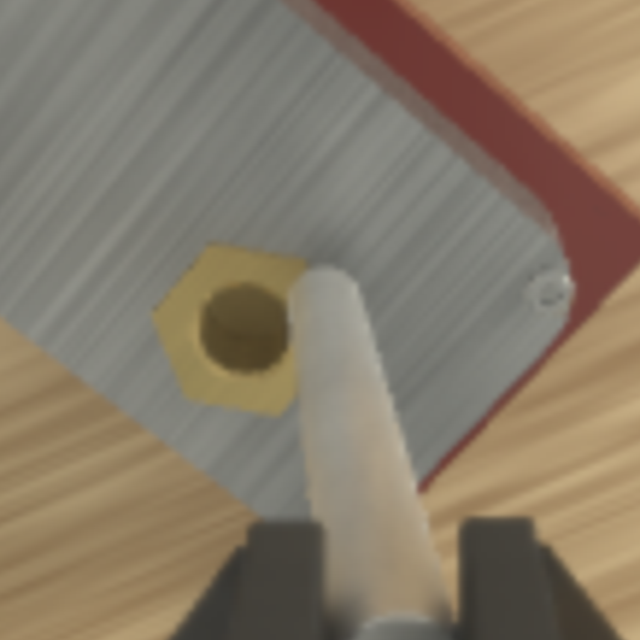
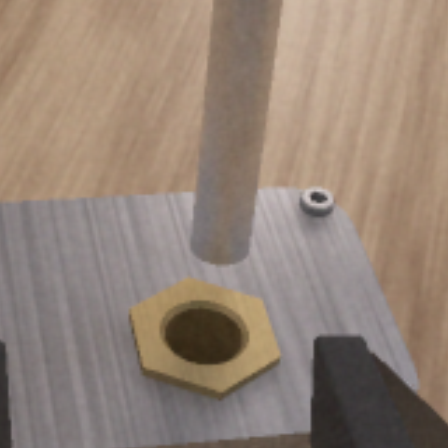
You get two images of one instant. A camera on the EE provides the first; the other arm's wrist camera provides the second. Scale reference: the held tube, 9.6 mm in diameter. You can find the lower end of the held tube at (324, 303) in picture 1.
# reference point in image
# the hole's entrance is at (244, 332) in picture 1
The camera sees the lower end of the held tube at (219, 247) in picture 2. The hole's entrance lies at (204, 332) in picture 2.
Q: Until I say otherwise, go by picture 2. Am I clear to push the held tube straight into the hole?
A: No. Tilt the held tube's back end 2 deg right and 6 deg closer to the camera, pivoting on its tip. Move the held tube 13 mm closer to the camera. Then guide it straight in.
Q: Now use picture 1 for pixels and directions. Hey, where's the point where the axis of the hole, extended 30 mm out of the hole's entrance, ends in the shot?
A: (227, 414)
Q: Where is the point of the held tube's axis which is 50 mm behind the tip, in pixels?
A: (345, 408)
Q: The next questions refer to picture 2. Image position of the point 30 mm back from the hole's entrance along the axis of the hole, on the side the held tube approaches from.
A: (228, 186)
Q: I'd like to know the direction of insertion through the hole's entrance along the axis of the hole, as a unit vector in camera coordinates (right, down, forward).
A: [-0.08, 0.66, 0.74]
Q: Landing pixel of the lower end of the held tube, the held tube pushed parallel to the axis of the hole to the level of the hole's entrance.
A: (214, 278)
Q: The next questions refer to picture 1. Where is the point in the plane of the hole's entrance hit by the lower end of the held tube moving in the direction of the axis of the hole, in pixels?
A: (325, 287)
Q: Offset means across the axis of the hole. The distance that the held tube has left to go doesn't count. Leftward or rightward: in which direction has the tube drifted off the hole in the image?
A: Rightward
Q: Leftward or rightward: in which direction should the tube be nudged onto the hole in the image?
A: Leftward
